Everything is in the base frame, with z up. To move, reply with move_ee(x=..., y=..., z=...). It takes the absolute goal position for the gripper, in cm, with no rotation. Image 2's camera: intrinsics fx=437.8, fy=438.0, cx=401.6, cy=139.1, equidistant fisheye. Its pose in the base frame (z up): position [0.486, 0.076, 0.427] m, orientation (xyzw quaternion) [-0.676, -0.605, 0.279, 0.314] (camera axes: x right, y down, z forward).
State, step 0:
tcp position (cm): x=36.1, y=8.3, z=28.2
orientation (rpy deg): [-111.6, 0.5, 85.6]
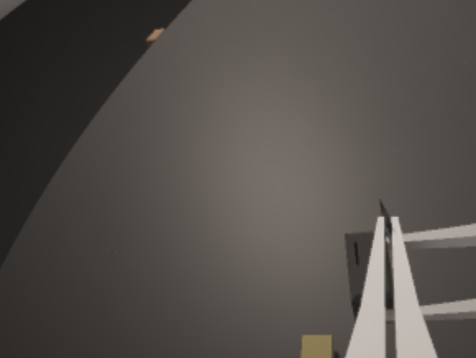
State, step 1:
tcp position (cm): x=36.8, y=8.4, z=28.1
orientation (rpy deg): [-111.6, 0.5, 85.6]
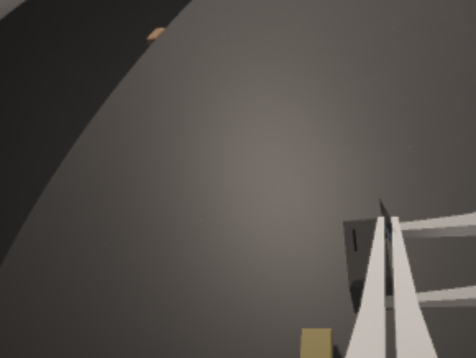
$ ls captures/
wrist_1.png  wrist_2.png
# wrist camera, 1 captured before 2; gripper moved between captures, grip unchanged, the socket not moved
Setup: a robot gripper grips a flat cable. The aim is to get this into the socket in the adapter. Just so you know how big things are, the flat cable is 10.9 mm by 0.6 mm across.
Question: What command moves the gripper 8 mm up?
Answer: move_ee(x=36.8, y=8.4, z=28.9)
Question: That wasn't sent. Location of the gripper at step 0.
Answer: x=36.1, y=8.3, z=28.2
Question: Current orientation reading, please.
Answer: [-111.6, 0.5, 85.6]
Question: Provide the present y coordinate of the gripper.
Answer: 8.4 cm
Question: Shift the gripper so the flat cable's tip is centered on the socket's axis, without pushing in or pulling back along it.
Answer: move_ee(x=36.7, y=6.9, z=28.1)
